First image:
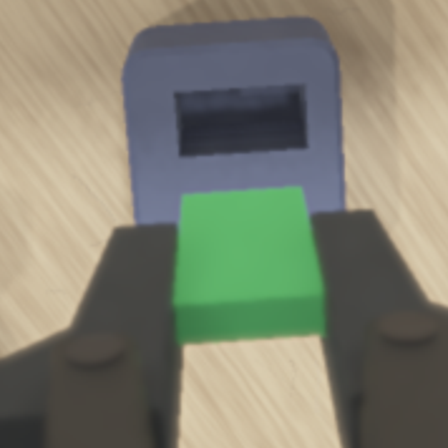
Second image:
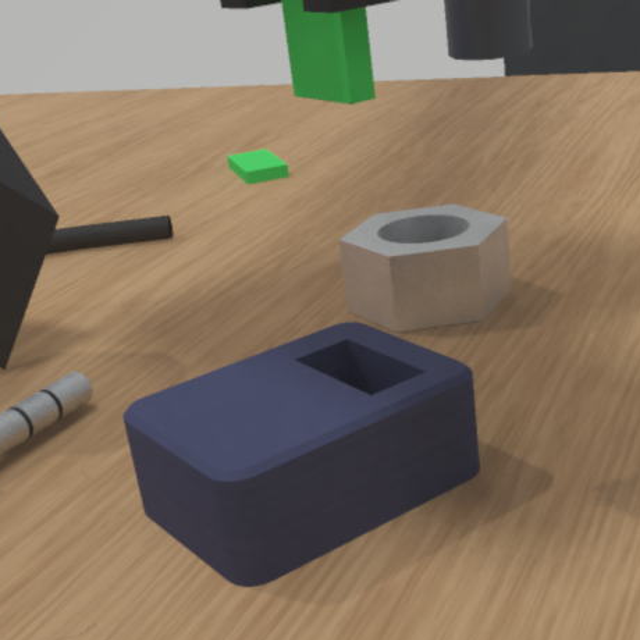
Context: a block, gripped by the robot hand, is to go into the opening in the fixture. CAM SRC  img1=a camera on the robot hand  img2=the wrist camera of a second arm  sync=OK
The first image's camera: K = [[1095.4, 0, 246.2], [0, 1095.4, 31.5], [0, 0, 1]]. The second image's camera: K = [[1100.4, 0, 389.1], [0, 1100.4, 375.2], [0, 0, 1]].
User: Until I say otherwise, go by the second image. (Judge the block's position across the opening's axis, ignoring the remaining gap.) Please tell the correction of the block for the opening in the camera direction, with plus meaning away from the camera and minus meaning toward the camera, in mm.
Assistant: -1.8 mm
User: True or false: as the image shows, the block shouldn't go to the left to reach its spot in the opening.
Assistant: False
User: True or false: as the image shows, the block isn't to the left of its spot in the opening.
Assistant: True
